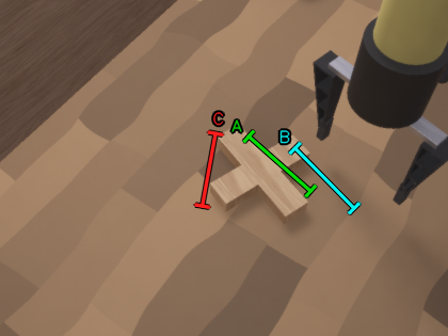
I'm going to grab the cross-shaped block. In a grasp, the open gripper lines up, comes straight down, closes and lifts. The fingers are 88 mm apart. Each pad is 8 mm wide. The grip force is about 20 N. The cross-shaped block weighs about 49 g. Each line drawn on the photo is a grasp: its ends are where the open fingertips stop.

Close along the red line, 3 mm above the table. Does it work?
No
